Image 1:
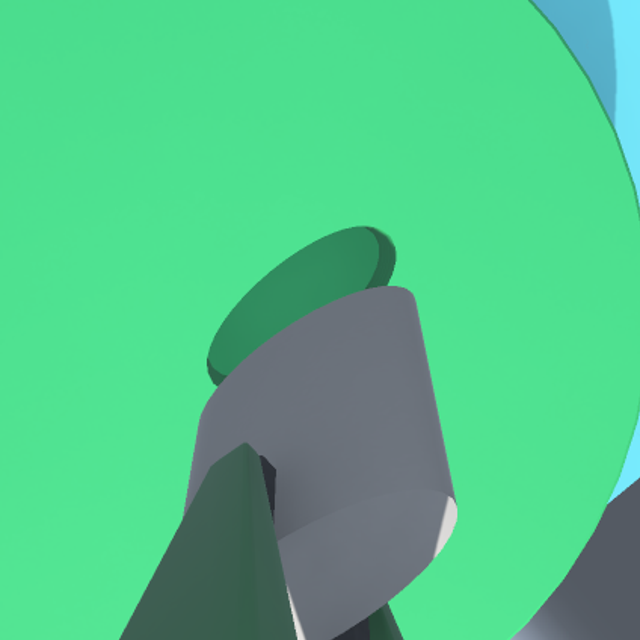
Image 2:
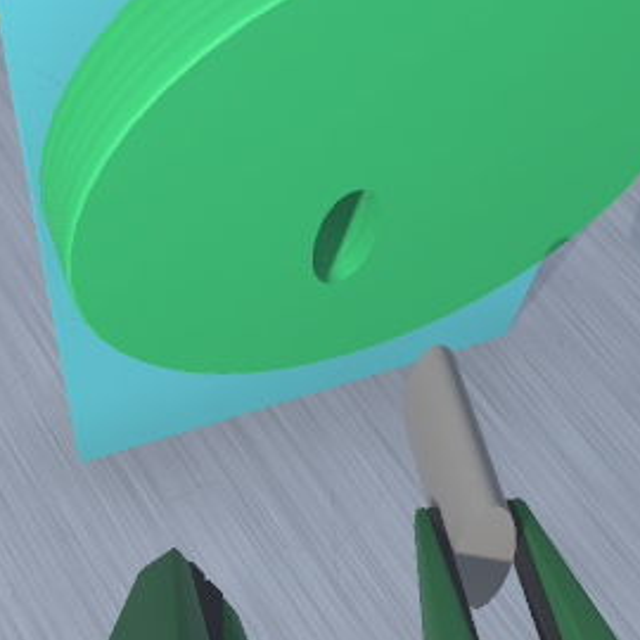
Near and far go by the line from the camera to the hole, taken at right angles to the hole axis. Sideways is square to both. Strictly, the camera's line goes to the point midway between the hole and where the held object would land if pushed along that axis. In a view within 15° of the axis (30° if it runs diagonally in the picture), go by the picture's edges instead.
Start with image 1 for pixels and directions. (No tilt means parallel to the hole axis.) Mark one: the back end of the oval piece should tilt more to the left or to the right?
right

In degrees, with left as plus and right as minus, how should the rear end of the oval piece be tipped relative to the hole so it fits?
-5°

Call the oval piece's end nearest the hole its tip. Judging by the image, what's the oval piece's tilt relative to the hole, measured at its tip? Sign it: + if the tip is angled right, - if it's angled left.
5°

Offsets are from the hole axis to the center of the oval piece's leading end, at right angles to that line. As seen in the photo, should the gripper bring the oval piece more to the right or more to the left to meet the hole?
It should bring it more to the right.

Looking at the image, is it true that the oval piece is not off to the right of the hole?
Yes

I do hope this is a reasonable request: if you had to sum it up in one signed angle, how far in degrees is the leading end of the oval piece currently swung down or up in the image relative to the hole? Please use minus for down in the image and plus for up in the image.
+21°

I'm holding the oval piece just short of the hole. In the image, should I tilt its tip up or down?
Down

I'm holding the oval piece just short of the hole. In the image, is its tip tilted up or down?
Up

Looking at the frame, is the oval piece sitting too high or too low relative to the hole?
Too low

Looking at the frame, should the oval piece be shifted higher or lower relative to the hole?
Higher

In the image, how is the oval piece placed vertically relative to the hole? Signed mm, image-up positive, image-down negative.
-3 mm
